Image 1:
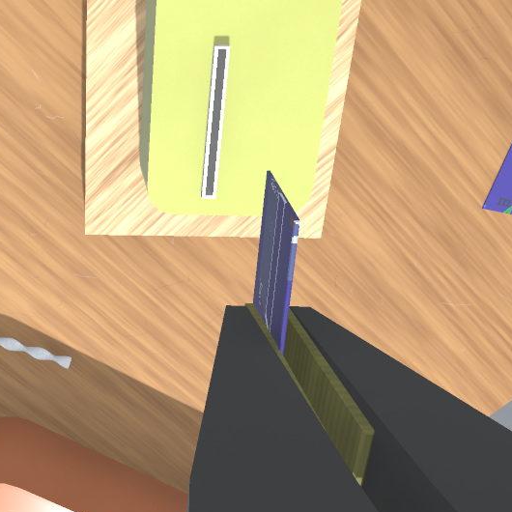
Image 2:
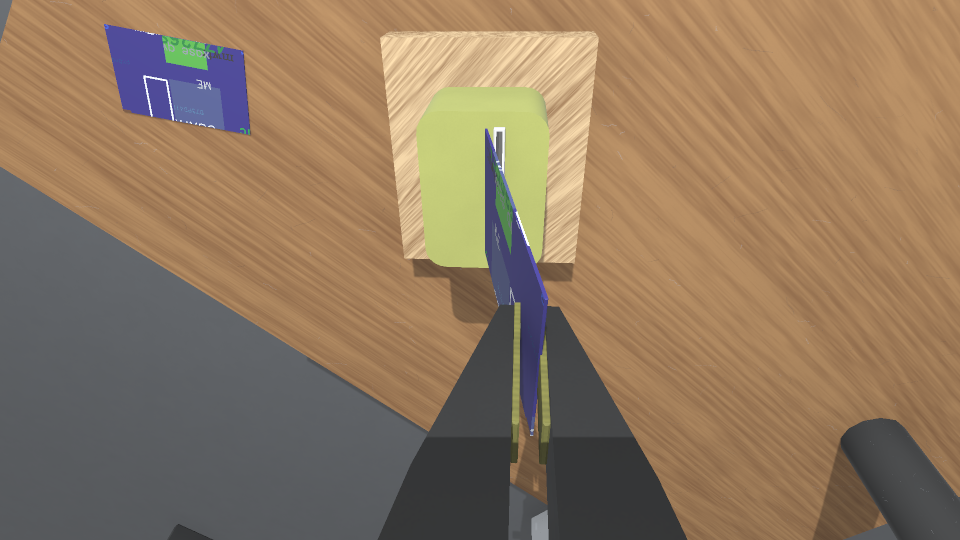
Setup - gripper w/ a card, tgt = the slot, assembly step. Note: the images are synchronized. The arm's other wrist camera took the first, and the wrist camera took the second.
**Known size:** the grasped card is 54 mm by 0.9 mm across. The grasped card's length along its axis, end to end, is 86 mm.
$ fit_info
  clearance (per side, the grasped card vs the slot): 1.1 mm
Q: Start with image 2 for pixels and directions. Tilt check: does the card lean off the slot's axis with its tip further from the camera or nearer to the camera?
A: nearer
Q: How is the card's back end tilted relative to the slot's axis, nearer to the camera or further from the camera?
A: further
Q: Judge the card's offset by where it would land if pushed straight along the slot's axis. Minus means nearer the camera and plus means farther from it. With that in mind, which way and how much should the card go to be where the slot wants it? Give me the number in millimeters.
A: +27.5 mm
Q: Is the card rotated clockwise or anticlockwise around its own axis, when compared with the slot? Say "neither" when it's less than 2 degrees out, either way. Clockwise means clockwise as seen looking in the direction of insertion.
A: neither
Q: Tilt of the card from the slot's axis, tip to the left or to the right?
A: left
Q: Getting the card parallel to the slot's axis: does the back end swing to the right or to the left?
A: left
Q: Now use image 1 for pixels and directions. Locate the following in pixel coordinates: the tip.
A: (258, 262)
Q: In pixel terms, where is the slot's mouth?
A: (215, 125)
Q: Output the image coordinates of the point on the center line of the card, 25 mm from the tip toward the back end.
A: (262, 284)
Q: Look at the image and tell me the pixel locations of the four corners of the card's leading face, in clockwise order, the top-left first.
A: (266, 175), (269, 175), (251, 342), (248, 342)
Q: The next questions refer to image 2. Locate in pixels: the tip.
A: (485, 195)
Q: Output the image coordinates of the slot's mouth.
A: (498, 183)
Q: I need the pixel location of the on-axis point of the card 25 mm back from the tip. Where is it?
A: (497, 234)
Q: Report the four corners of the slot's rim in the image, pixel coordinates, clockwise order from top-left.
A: (496, 131), (502, 131), (501, 229), (495, 229)
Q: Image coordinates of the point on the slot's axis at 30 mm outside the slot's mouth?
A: (496, 208)
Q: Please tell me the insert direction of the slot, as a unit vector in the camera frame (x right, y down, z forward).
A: [0.07, -0.55, 0.83]
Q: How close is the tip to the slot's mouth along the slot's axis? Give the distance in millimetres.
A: 76.1 mm
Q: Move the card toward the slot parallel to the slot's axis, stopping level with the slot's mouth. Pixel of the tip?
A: (495, 131)
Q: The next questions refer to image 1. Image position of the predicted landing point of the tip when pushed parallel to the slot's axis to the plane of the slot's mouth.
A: (214, 195)
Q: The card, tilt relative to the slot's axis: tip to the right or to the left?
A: right
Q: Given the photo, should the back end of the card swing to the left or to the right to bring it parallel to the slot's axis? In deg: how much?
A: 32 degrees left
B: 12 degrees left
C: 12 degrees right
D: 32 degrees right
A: C
